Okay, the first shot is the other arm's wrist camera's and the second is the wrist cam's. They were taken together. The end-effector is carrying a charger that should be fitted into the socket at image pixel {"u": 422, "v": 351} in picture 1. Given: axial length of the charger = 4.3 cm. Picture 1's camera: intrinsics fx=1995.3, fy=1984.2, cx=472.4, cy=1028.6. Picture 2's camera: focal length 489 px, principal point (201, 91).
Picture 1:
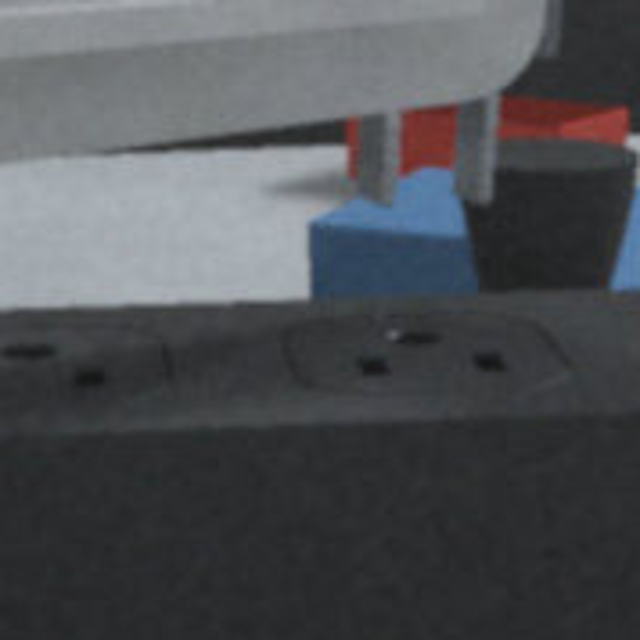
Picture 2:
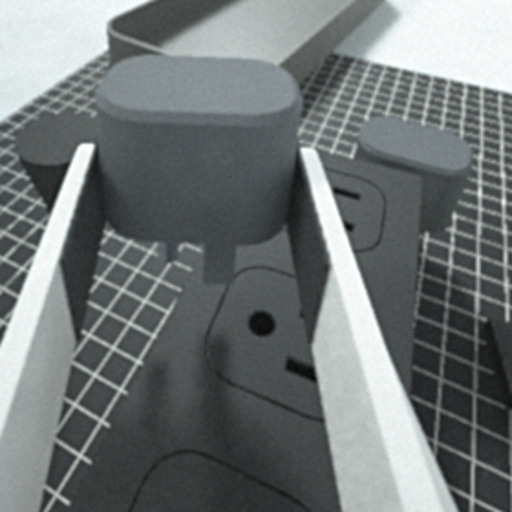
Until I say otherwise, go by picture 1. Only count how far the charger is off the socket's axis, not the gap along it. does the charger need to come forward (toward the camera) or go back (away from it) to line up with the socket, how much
forward, 22 mm

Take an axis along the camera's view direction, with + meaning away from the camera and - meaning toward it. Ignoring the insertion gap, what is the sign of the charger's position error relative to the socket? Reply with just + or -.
+

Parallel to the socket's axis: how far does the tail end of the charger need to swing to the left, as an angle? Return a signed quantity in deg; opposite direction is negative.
+4

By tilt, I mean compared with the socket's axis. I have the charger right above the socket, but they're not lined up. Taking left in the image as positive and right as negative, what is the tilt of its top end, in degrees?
-4°

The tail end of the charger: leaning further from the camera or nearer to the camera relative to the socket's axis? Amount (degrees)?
2° further

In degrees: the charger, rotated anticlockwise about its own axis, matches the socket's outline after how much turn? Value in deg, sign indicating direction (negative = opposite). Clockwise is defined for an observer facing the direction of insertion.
-21

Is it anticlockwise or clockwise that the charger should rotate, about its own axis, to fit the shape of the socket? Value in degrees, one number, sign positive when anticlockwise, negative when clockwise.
-21
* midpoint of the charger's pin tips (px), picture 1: (401, 193)
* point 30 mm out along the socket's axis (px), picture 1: (421, 49)
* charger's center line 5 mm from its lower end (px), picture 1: (403, 147)
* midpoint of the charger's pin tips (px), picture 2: (194, 258)
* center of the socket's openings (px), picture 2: (287, 333)
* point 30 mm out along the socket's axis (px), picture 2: (305, 237)
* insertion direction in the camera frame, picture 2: [-0.02, 0.85, 0.53]
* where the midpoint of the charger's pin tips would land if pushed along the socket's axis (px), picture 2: (194, 292)
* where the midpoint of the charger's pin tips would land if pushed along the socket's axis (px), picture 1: (402, 301)
